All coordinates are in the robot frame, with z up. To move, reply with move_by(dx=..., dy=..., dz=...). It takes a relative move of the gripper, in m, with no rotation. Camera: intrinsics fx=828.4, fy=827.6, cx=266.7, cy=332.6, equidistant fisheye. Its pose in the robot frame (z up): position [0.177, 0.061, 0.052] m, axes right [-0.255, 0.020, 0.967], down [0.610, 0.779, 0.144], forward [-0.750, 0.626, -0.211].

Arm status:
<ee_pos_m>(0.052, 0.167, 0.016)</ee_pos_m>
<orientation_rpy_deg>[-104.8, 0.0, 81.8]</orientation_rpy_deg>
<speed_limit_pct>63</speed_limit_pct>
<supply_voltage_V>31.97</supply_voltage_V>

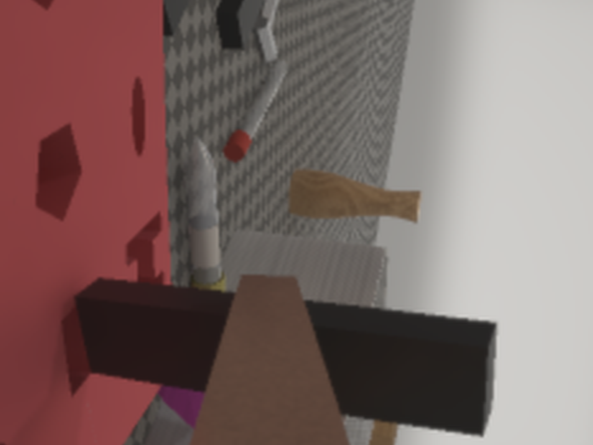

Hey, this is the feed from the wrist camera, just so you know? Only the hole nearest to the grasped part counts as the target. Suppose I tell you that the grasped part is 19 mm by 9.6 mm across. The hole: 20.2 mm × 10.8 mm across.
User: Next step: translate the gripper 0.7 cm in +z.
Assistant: move_by(dx=0.000, dy=0.000, dz=0.007)
